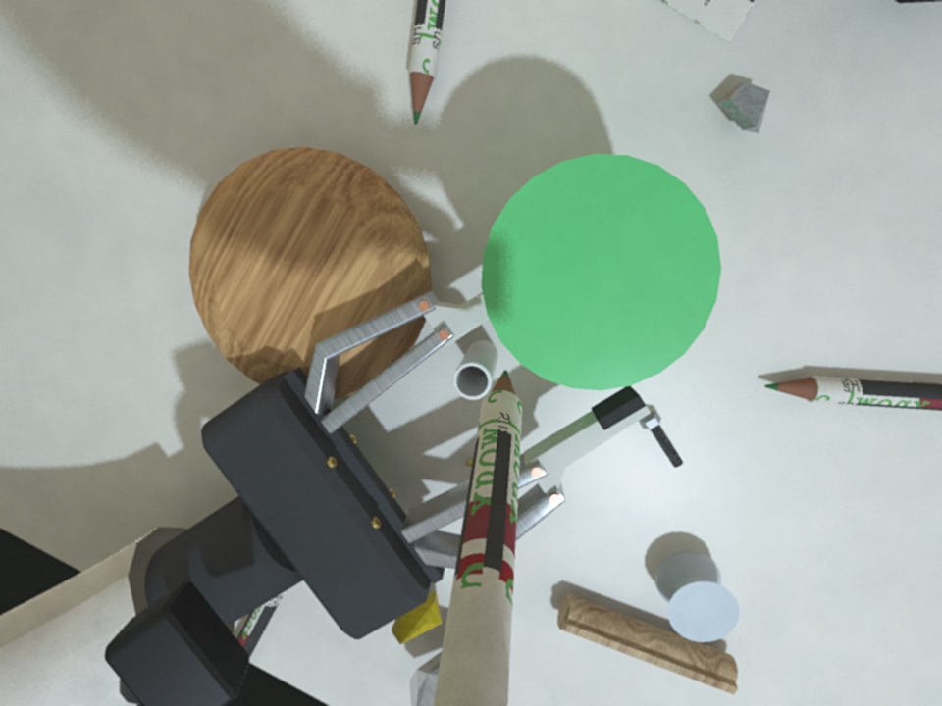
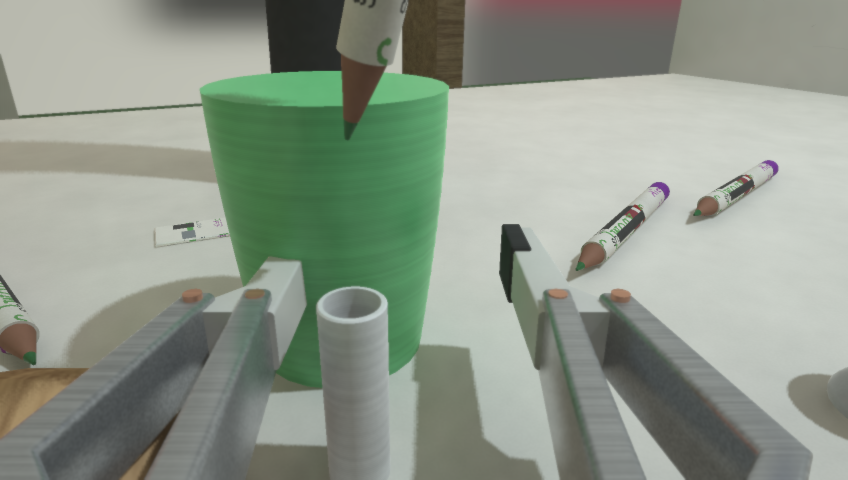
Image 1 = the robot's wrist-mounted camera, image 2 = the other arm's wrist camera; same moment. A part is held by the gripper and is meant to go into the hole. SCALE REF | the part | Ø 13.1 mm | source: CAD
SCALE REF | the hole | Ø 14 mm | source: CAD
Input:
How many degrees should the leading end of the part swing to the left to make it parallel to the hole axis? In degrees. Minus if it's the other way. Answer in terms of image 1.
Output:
0.7

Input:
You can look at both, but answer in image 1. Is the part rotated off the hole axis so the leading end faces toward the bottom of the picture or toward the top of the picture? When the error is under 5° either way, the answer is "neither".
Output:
up

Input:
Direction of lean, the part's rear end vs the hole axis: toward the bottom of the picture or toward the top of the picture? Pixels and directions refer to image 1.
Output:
down

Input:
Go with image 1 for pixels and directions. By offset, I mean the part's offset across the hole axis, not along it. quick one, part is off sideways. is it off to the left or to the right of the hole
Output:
to the right

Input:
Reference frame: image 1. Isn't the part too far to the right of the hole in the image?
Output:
Yes

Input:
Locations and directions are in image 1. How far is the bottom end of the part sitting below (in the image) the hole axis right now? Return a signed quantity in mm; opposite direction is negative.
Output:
-13.5

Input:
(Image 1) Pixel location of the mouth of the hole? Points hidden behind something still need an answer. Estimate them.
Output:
(472, 381)

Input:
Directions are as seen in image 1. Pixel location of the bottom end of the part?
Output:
(505, 371)

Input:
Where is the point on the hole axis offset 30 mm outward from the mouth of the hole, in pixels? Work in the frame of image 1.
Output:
(463, 402)

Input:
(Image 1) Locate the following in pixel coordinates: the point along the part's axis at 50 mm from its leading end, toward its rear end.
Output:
(495, 468)

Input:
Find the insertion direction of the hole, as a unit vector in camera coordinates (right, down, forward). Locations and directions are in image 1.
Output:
[0.11, -0.21, 0.97]

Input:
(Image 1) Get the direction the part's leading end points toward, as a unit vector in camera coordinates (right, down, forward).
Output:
[0.11, -0.51, 0.85]

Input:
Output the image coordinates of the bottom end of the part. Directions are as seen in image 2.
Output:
(347, 139)

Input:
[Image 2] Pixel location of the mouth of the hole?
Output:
(352, 302)

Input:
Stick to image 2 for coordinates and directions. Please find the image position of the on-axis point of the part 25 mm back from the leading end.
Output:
(368, 38)

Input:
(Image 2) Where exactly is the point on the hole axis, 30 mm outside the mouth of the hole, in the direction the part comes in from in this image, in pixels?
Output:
(346, 182)

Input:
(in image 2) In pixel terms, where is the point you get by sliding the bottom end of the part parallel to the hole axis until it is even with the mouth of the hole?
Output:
(352, 264)

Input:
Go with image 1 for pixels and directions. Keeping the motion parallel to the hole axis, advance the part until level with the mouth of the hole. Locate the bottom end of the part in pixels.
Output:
(508, 351)

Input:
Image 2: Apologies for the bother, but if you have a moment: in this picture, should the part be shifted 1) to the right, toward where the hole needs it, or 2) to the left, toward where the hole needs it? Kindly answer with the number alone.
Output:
2
